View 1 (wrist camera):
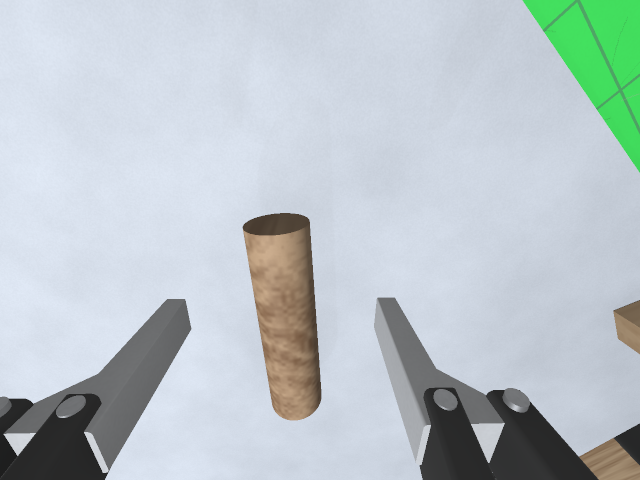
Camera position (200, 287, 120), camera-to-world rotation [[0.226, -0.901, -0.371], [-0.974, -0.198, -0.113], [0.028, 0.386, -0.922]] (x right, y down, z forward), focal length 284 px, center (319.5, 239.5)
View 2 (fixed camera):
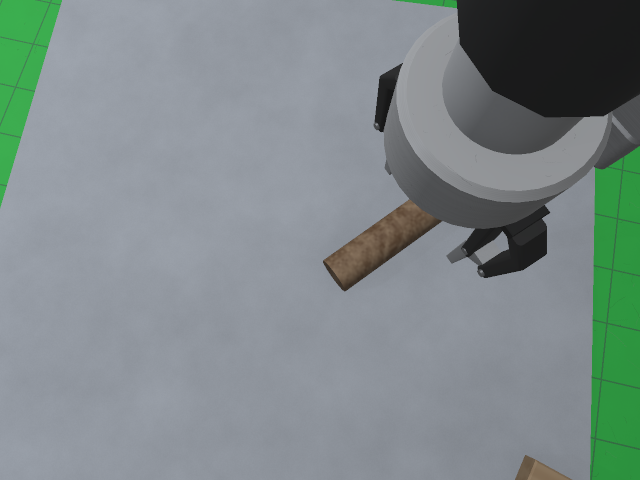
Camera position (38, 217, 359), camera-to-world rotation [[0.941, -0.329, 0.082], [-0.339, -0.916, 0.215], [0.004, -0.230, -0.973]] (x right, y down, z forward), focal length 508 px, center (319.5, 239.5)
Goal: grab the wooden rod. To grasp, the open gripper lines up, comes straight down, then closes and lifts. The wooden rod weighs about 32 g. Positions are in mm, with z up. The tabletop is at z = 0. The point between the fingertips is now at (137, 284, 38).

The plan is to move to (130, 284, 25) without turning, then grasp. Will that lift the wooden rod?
No

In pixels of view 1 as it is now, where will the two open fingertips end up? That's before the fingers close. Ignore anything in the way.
(199, 307) and (362, 306)

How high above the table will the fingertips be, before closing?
25 mm
